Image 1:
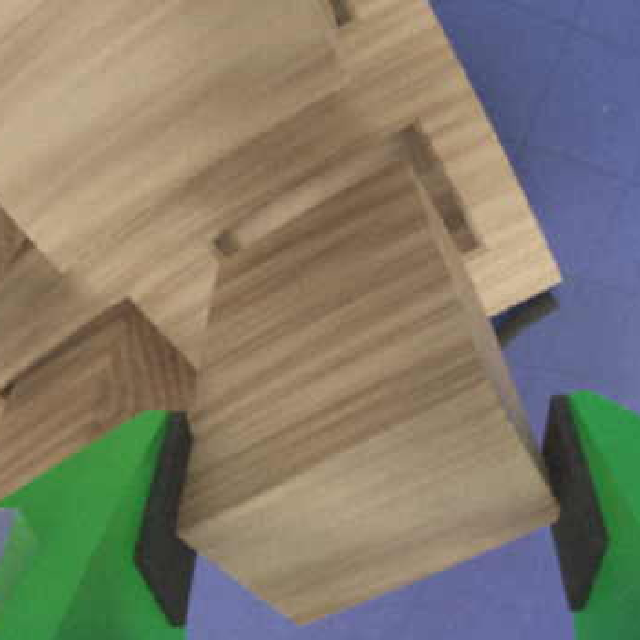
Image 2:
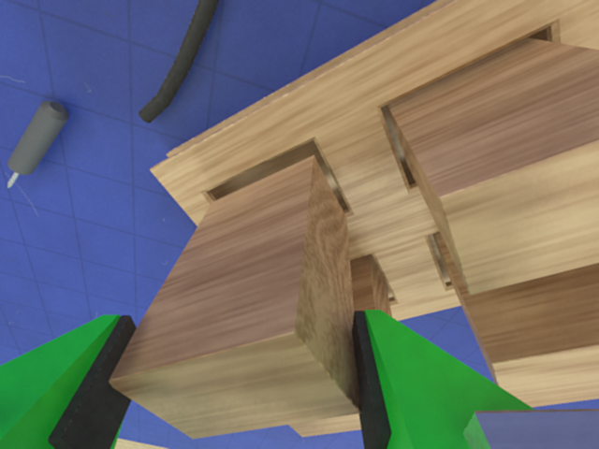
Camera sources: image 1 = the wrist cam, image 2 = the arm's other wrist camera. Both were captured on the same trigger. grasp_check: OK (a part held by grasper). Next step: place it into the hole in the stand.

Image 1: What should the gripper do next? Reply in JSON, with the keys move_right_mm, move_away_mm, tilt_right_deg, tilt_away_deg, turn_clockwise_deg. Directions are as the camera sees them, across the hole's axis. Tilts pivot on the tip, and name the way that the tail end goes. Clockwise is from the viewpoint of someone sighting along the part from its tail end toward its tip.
{"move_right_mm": 1.5, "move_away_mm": -0.8, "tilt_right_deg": 0, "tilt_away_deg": 0, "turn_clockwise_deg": 0}
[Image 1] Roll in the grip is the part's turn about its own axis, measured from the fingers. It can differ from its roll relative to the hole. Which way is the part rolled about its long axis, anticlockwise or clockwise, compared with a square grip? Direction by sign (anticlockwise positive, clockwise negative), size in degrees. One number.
27
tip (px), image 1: (343, 261)
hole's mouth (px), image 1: (348, 243)
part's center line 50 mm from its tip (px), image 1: (364, 441)
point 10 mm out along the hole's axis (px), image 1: (351, 268)
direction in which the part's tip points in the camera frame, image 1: [-0.15, -0.67, 0.72]
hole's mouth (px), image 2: (277, 203)
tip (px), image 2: (279, 209)
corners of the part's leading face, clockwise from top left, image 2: (212, 202), (313, 154), (346, 217), (251, 253)
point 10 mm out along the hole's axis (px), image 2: (273, 218)
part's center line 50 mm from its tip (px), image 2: (249, 328)
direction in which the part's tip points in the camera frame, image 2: [0.08, -0.58, 0.81]
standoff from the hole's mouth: 6 mm
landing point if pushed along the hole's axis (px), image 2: (281, 201)
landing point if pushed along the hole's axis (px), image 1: (341, 248)
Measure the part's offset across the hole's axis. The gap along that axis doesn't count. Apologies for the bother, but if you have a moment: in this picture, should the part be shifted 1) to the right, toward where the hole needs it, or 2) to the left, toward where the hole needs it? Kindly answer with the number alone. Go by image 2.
2
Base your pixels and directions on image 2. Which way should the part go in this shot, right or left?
It should go left.
